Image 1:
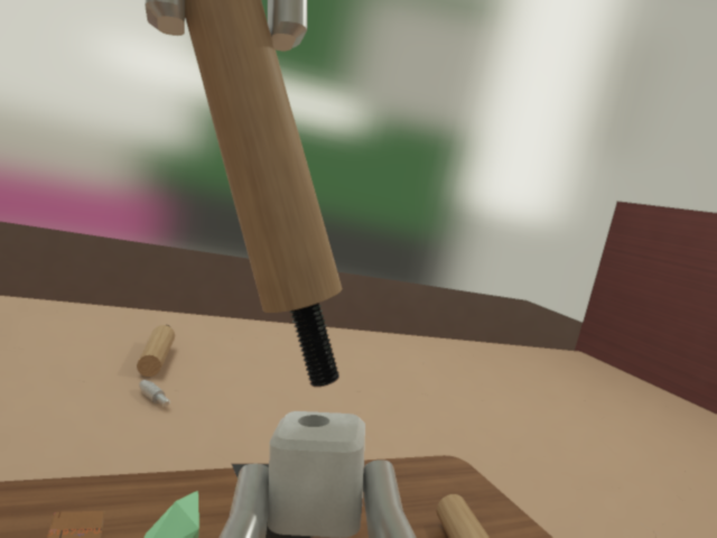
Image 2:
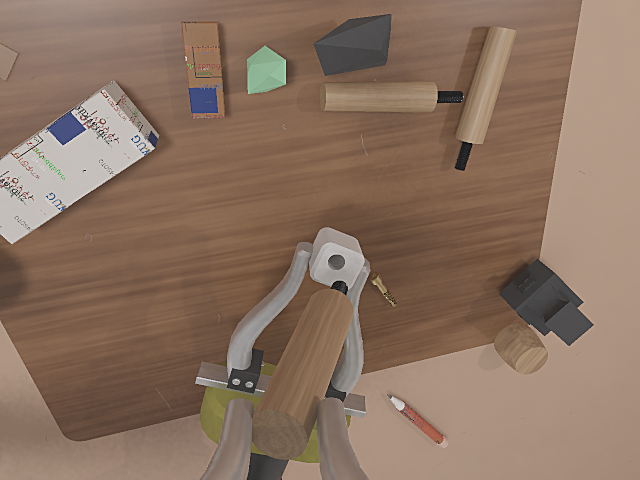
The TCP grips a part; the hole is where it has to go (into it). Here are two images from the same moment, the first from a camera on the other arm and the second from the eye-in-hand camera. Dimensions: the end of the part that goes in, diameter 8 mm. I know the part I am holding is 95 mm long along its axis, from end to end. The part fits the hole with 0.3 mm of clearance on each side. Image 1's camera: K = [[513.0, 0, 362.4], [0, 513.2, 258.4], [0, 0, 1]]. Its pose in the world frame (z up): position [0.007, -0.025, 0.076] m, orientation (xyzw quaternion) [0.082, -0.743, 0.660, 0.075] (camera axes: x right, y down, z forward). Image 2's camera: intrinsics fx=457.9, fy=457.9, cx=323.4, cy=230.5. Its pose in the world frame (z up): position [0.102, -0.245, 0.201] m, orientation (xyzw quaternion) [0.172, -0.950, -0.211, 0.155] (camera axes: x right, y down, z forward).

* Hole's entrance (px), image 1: (313, 420)
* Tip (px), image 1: (325, 380)
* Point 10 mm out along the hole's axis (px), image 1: (314, 384)
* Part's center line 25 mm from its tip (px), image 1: (299, 286)
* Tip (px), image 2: (340, 287)
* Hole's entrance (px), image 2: (336, 262)
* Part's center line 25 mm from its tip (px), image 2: (329, 313)
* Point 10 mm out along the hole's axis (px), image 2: (338, 271)
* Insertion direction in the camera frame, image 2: [-0.07, -0.36, 0.93]
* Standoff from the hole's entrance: 13 mm
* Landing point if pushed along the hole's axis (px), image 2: (337, 275)
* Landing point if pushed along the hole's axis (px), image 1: (323, 430)
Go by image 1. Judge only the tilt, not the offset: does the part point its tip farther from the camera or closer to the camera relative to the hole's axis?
Farther
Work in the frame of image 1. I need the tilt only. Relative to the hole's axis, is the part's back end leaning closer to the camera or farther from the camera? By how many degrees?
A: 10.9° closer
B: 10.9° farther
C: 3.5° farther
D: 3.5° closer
D
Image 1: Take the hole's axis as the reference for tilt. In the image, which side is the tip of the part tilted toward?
Right
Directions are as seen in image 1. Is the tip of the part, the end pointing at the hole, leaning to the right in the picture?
Yes
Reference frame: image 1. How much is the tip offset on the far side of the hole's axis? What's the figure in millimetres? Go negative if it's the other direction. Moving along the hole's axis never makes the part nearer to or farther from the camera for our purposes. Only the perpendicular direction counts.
-7
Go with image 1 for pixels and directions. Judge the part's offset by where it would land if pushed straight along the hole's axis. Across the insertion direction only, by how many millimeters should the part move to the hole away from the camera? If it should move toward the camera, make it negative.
+7 mm
